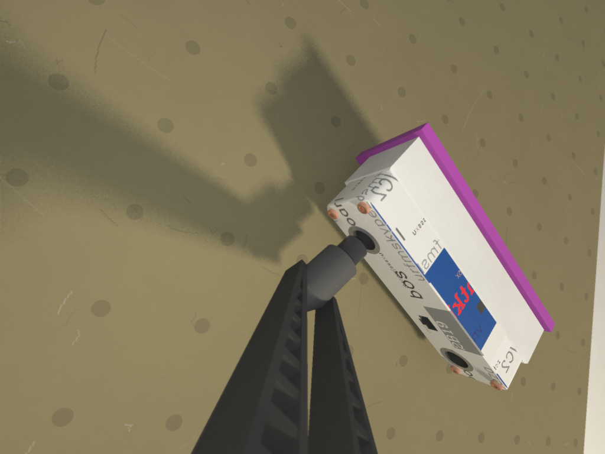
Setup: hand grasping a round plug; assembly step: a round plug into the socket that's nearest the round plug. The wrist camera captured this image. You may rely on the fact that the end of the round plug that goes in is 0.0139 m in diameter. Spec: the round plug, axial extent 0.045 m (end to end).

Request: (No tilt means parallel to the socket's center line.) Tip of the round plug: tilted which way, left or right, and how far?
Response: 5° to the right
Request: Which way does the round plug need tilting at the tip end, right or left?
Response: Left
